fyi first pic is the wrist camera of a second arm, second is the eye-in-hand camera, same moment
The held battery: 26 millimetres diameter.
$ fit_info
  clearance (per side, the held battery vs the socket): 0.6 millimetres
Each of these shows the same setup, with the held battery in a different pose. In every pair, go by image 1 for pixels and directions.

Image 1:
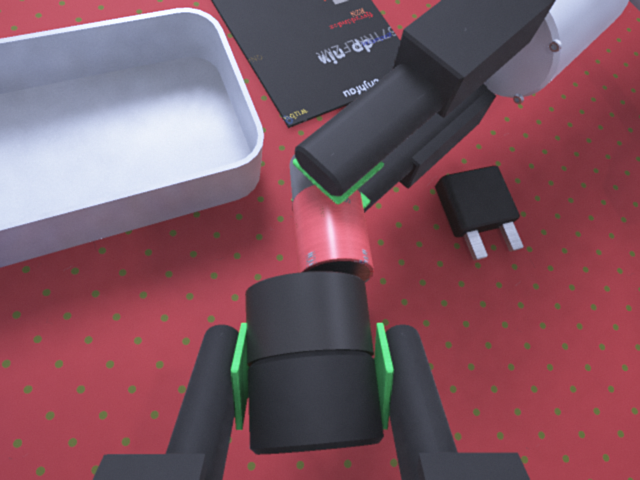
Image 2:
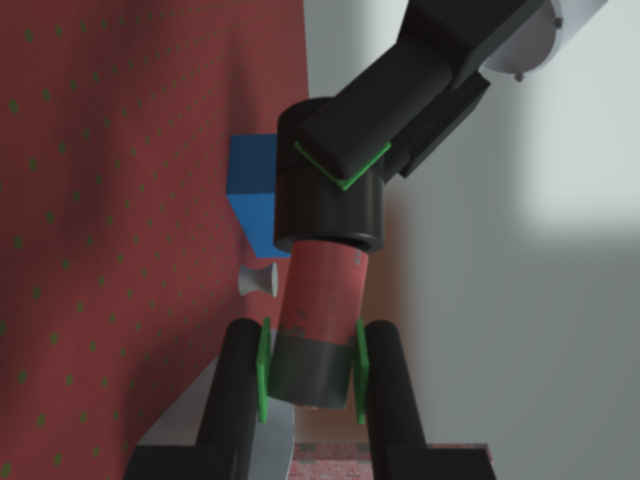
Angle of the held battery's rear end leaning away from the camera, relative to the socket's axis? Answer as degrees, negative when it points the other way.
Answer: 8.8

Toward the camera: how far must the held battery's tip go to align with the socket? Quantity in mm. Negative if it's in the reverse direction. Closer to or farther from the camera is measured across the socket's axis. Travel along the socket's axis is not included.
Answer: 1

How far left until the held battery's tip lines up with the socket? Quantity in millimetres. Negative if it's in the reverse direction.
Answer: 11
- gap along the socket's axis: 4 mm

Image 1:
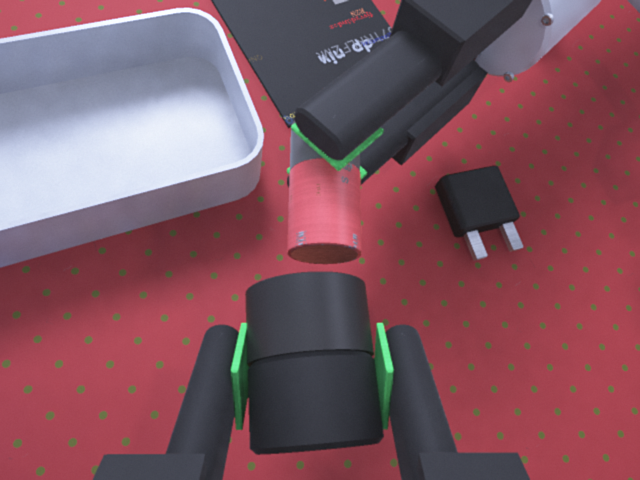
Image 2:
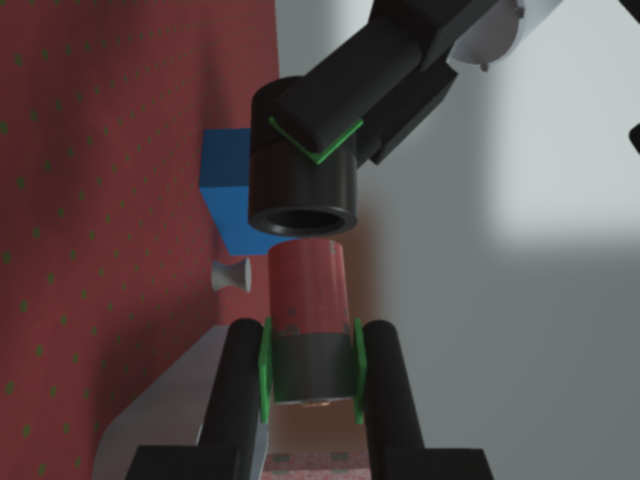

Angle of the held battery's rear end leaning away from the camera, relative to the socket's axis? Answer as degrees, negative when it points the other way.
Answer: -3.2

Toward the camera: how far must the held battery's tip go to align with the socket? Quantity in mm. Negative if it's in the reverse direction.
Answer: 0

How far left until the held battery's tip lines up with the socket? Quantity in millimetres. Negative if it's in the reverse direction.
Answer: 7
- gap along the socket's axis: 12 mm

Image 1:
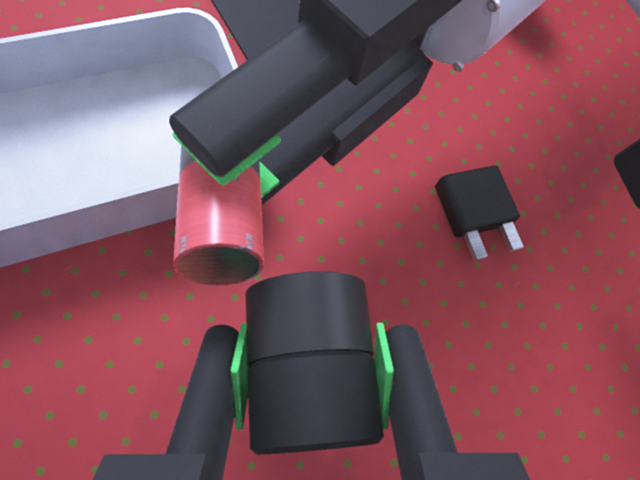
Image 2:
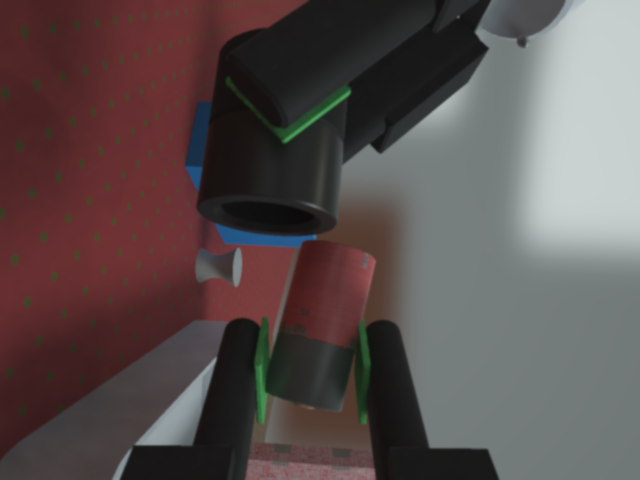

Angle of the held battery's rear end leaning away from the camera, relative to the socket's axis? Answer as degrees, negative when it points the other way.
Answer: 9.4

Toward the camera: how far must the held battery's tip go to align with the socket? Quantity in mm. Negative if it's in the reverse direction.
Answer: -22

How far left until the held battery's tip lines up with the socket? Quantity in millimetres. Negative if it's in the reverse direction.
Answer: -27
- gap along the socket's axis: 2 mm

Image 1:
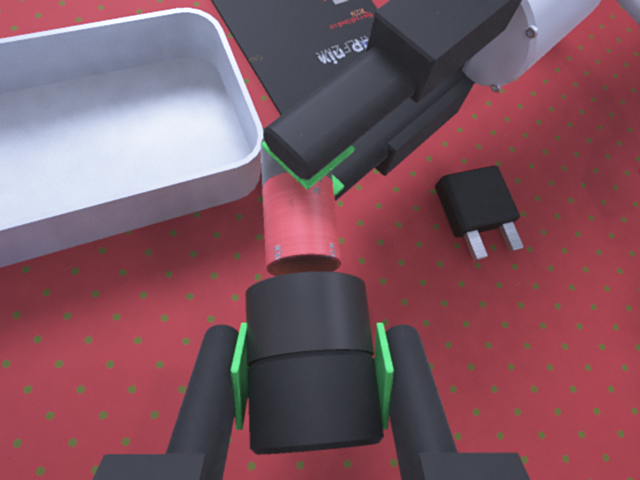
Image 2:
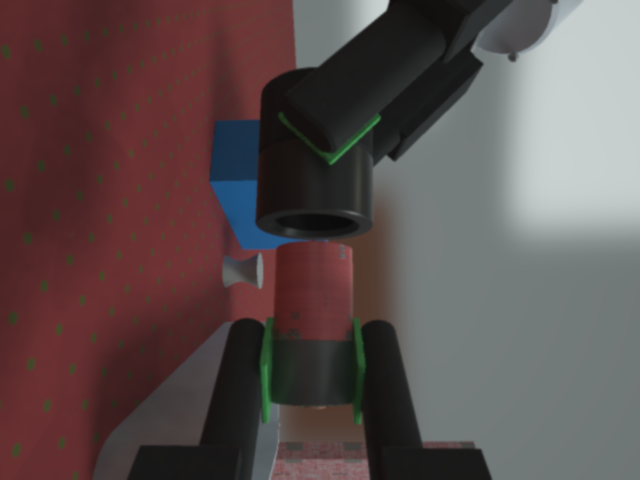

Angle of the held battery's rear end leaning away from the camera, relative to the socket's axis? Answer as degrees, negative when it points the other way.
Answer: 0.0

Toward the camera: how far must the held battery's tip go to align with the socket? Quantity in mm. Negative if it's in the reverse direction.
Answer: 0

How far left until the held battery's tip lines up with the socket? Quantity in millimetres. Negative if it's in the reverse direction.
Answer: 0
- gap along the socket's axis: 8 mm

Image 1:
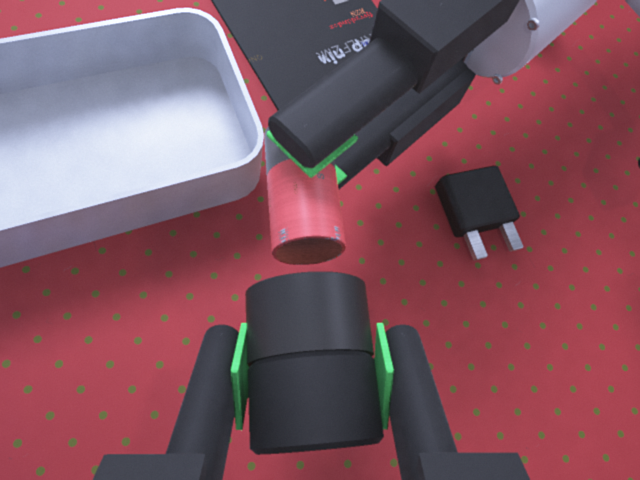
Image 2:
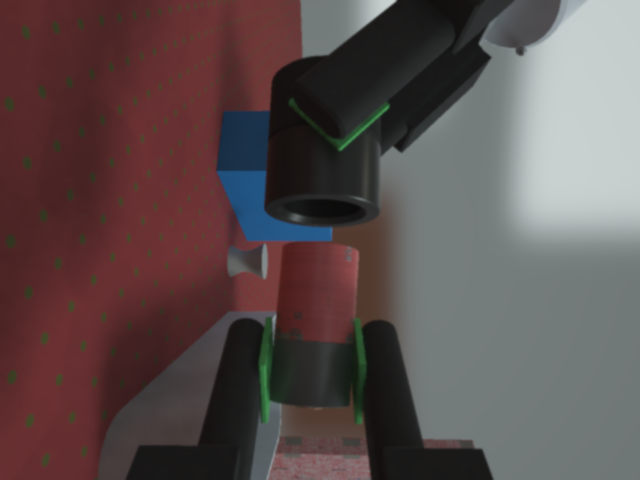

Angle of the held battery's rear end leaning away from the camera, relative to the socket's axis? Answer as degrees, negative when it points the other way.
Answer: 2.3

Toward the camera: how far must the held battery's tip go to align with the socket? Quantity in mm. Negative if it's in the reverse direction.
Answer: 0

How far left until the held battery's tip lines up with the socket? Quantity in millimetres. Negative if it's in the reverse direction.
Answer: 2
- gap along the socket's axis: 14 mm

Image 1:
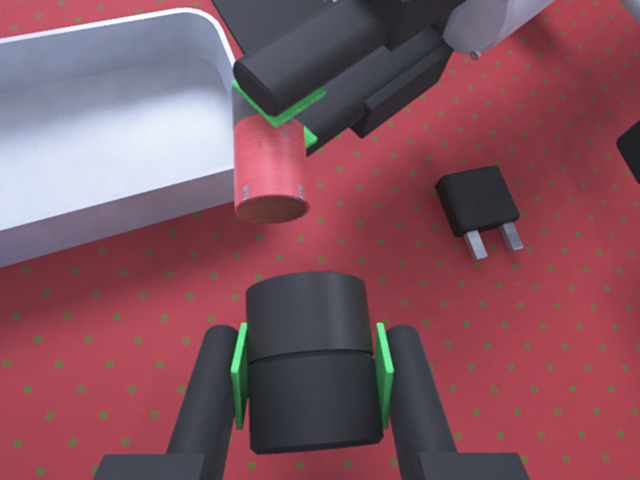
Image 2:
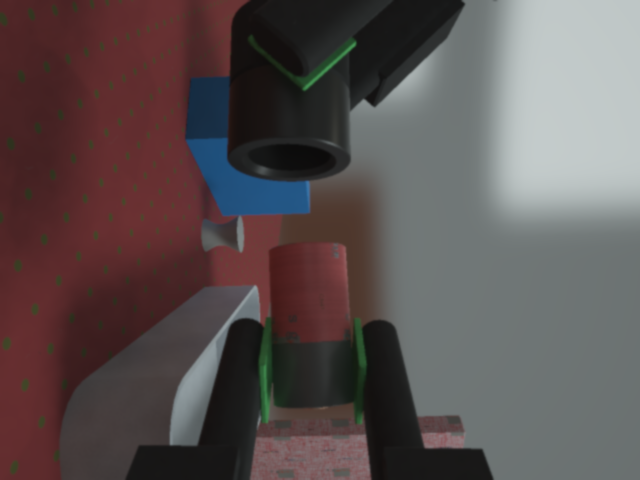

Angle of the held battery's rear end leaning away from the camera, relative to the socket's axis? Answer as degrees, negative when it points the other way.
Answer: -2.6

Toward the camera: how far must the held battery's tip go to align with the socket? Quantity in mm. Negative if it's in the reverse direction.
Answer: -6

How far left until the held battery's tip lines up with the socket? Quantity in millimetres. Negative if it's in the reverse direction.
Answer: -9
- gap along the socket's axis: 27 mm
